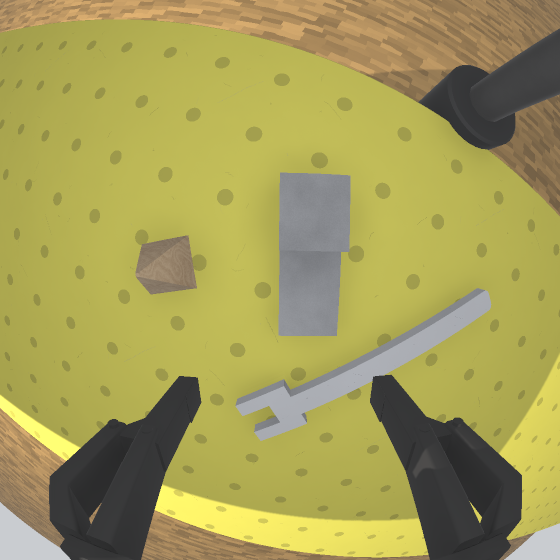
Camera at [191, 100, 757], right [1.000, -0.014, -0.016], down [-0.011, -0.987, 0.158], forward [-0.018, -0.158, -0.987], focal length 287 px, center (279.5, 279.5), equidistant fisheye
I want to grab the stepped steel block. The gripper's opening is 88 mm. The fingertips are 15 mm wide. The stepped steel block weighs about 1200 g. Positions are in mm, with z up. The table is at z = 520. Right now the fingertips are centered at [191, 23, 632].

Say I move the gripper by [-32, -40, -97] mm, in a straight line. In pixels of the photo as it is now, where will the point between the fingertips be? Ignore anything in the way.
[248, 373]

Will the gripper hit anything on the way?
No.

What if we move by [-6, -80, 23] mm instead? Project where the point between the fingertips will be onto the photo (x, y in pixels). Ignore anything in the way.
[276, 520]

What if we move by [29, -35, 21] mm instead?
[344, 467]

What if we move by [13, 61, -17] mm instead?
[309, 267]
